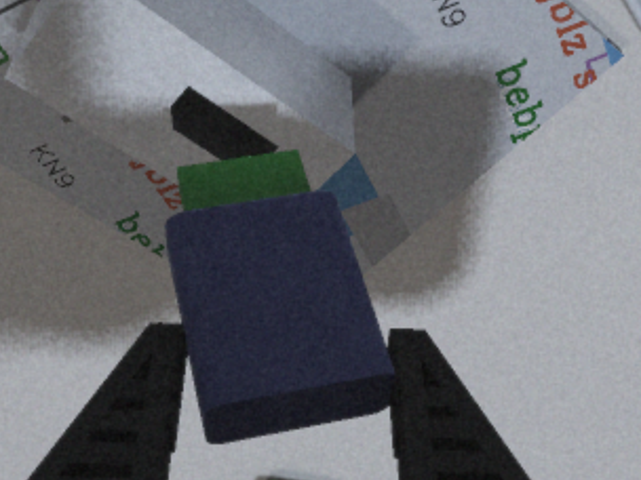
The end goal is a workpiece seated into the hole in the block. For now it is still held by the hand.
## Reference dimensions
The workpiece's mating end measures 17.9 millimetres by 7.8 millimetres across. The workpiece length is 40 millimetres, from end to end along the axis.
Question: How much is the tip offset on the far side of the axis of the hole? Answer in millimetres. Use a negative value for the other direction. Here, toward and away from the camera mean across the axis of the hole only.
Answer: -5.9

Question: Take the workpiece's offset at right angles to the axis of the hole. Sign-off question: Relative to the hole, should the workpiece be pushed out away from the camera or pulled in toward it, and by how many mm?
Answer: Out away from the camera, 5.9 mm

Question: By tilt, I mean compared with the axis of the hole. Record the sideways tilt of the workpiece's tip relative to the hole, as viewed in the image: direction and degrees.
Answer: Left, 16°

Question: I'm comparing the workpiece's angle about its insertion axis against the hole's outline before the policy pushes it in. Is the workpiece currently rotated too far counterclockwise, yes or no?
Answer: Yes.

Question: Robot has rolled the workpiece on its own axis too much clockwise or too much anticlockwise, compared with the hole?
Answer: anticlockwise

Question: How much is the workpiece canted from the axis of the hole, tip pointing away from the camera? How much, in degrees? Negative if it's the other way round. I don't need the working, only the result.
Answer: -12

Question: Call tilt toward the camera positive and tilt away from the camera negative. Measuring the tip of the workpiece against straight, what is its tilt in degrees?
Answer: +12°

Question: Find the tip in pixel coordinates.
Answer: (237, 174)

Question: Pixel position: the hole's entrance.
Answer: (219, 133)

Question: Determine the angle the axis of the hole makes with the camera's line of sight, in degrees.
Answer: 35 degrees

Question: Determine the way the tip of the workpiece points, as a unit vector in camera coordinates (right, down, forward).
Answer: [-0.23, -0.80, 0.55]

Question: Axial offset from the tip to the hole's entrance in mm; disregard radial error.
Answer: 18.6 mm

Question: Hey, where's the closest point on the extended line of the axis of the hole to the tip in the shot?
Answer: (210, 202)

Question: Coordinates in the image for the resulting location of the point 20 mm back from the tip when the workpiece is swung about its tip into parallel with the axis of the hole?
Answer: (229, 264)

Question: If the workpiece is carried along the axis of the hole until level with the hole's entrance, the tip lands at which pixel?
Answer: (243, 106)

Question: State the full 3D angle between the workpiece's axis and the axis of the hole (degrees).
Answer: 20 degrees
